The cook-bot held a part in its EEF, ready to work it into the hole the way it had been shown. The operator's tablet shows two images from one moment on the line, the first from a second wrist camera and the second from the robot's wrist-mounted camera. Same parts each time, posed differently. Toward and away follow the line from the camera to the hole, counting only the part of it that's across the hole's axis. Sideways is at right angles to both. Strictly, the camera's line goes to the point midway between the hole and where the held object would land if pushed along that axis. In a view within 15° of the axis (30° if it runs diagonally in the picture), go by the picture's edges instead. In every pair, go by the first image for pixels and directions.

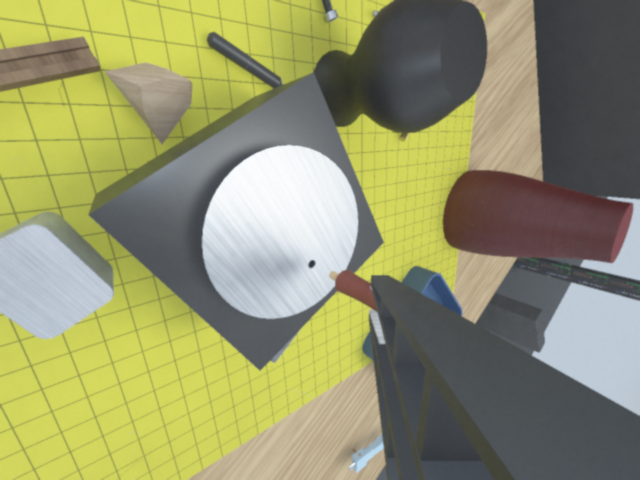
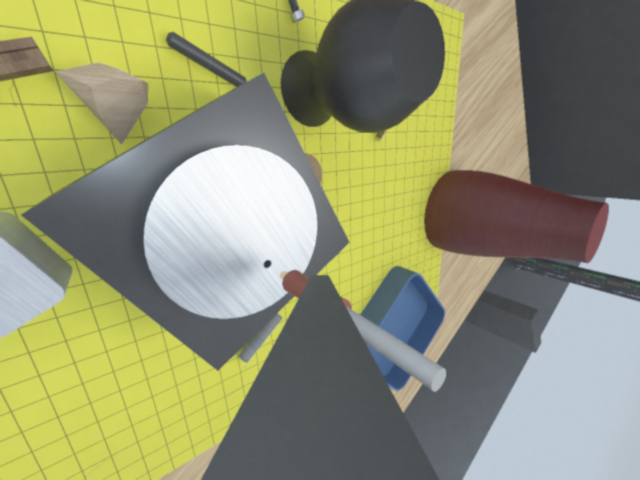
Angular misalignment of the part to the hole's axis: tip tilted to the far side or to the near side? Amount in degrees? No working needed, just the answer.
0°

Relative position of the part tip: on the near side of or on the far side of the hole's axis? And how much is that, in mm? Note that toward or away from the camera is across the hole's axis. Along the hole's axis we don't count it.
0.0 mm
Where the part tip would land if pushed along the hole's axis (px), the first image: [312, 264]
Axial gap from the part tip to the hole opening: 15.9 mm

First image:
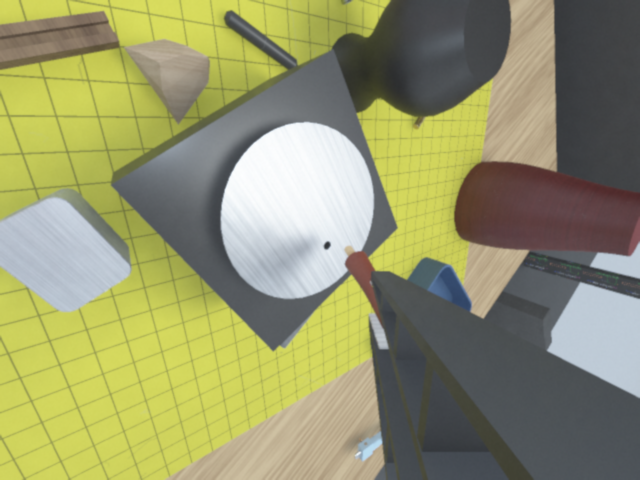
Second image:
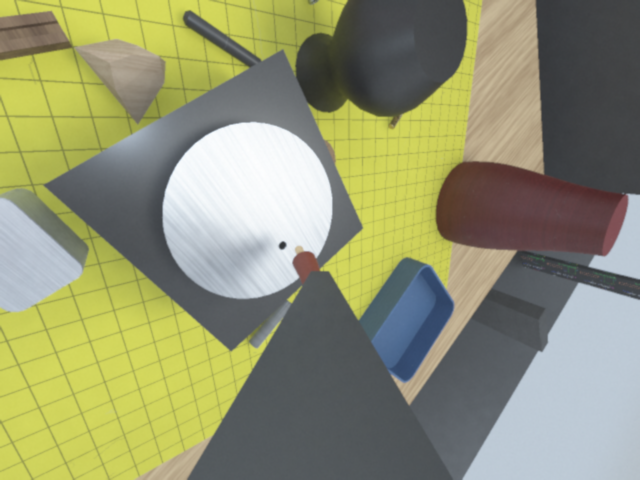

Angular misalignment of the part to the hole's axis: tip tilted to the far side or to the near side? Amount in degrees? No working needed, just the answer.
3° to the far side

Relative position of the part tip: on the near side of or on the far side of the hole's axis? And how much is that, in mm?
1.5 mm to the near side
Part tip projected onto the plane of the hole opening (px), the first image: [327, 239]
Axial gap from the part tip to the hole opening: 15.5 mm

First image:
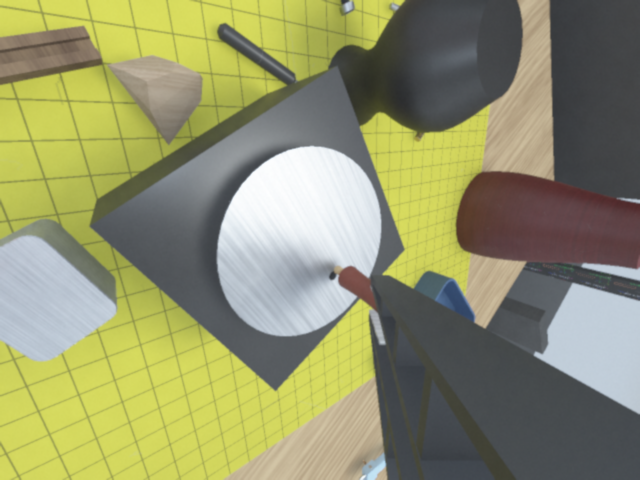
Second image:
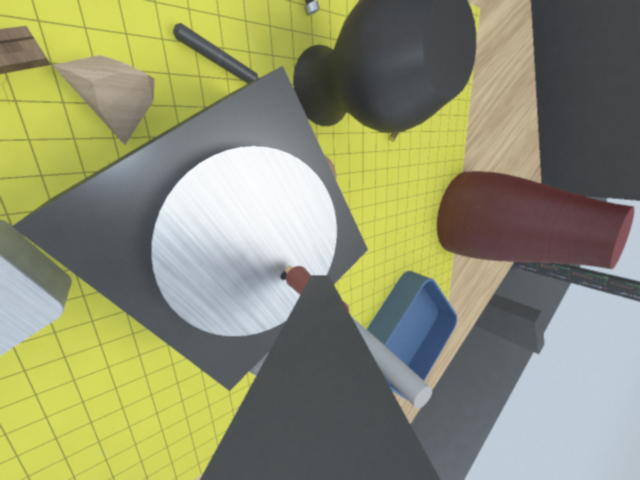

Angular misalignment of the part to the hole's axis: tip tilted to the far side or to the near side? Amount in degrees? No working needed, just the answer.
3° to the far side

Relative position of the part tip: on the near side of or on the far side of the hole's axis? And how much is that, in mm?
0.2 mm to the far side
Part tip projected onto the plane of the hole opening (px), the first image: [336, 268]
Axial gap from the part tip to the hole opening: 0.4 mm

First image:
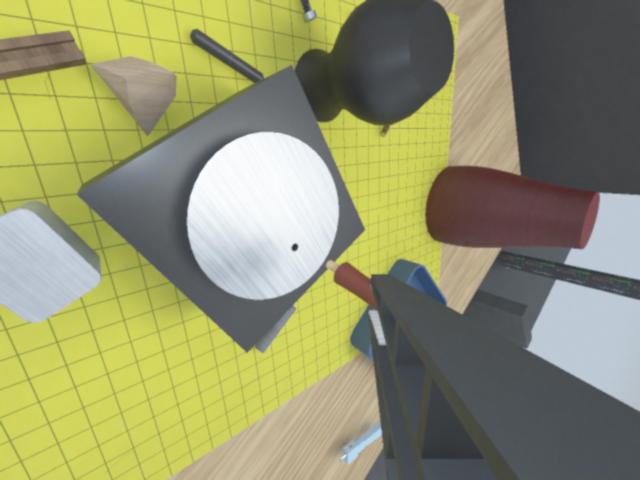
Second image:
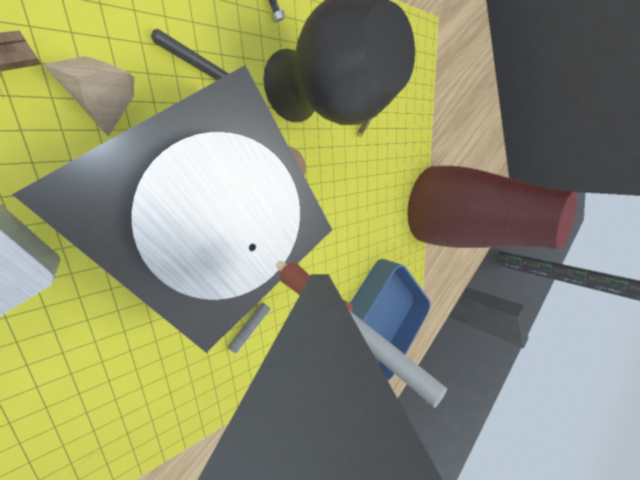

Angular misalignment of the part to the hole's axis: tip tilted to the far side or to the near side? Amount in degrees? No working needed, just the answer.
8° to the near side

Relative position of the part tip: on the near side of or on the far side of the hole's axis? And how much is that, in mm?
0.4 mm to the near side
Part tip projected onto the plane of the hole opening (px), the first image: [293, 249]
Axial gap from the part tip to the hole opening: 28.5 mm
